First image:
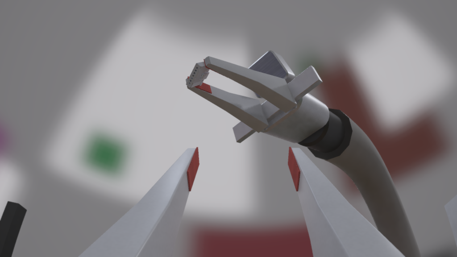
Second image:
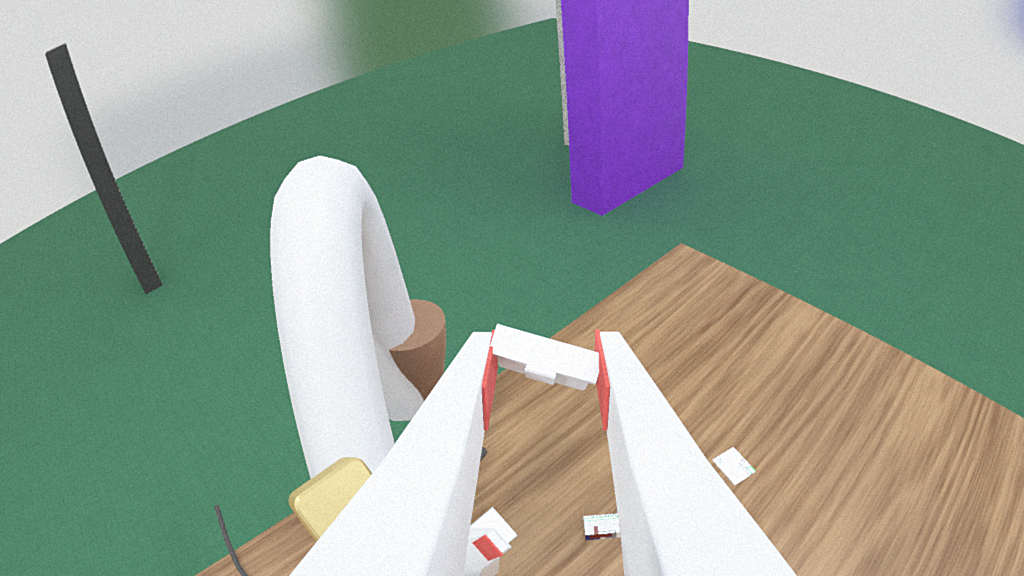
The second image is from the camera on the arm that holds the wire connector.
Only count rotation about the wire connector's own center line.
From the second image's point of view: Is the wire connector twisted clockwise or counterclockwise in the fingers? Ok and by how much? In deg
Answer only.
clockwise, 16°

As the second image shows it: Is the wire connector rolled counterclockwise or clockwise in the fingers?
clockwise
